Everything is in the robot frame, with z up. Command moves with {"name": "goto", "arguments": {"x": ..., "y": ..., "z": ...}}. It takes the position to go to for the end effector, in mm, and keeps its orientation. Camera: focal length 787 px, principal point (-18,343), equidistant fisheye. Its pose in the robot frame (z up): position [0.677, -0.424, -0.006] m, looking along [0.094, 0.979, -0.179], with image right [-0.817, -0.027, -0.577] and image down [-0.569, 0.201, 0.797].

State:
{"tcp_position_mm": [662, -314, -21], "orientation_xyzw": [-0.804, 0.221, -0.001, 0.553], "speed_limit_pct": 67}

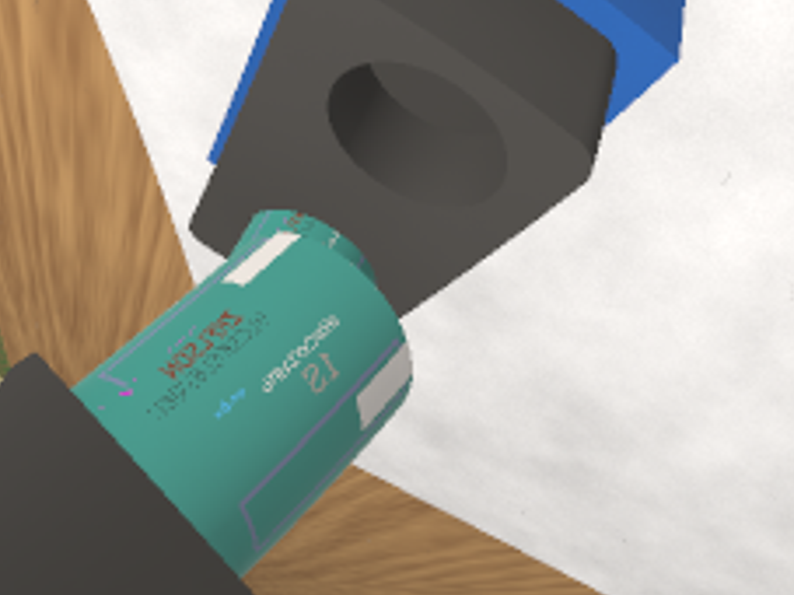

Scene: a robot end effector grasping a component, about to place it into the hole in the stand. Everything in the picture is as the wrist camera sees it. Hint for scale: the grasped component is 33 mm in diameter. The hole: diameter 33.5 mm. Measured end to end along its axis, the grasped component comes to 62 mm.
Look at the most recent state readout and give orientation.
[-0.804, 0.221, -0.001, 0.553]
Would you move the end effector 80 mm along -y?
{"name": "goto", "arguments": {"x": 662, "y": -394, "z": -21}}
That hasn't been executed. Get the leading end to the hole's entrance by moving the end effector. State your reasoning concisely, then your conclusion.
Now at [662, -314, -21]
Move by [0, 0, -40]
x: 662 + 0 = 662
y: -314 + 0 = -314
z: -21 - 40 = -61
So: {"name": "goto", "arguments": {"x": 662, "y": -314, "z": -61}}
